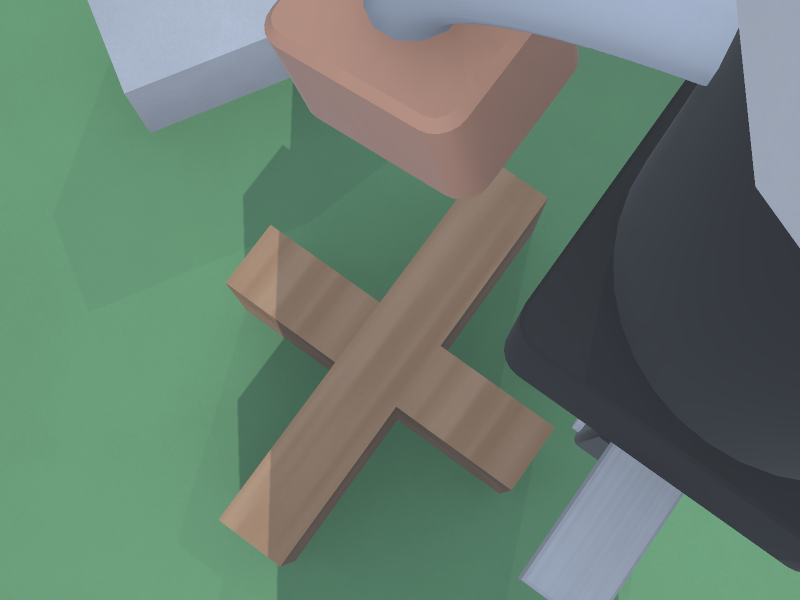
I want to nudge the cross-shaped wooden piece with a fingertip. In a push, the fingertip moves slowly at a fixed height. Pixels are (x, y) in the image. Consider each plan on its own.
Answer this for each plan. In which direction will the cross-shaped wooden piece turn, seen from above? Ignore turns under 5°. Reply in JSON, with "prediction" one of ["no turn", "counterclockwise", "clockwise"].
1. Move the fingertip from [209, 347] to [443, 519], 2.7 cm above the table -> {"prediction": "counterclockwise"}
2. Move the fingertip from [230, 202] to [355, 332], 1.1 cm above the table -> {"prediction": "no turn"}
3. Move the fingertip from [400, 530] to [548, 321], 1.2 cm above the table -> {"prediction": "counterclockwise"}
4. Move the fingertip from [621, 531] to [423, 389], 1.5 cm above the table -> {"prediction": "no turn"}
